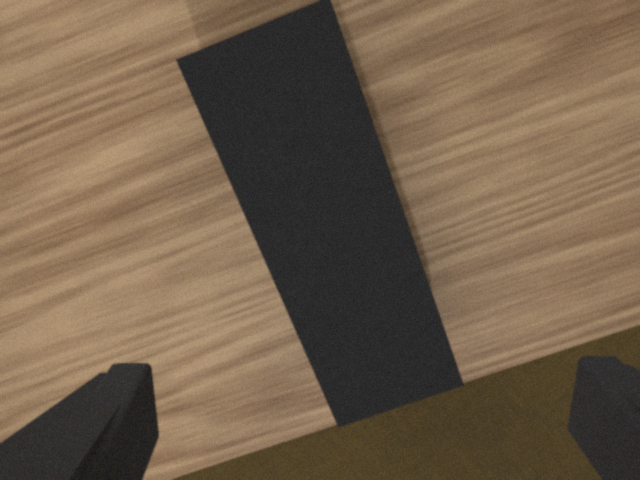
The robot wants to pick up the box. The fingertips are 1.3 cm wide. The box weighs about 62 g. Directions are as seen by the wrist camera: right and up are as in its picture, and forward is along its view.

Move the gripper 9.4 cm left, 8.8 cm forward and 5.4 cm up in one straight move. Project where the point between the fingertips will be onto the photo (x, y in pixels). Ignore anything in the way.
(65, 165)

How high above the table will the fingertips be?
1.5 cm

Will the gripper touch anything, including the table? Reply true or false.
true

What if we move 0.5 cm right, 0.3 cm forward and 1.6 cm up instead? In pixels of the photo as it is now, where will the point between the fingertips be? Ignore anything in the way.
(390, 305)

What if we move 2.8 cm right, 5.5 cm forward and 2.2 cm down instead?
(449, 420)

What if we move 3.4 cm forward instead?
(354, 358)

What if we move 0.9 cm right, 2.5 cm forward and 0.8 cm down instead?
(395, 400)

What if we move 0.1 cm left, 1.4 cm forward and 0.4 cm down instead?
(353, 396)

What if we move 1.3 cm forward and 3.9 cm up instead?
(360, 189)

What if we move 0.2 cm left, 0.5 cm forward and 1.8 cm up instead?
(355, 296)

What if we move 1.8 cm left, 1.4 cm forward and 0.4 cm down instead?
(272, 398)
